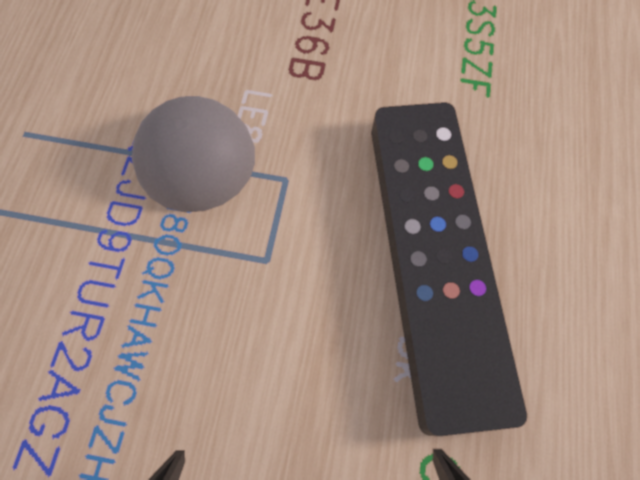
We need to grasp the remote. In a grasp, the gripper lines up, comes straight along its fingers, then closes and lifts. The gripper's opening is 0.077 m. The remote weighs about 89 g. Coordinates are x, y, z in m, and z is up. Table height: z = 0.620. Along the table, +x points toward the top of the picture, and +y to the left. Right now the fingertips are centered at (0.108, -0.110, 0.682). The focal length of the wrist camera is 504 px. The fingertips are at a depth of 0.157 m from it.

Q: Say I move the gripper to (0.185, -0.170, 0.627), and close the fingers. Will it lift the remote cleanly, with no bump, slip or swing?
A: Yes

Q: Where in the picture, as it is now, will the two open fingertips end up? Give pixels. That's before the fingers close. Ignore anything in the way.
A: (356, 272) and (519, 272)

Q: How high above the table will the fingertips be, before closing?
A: 0.007 m
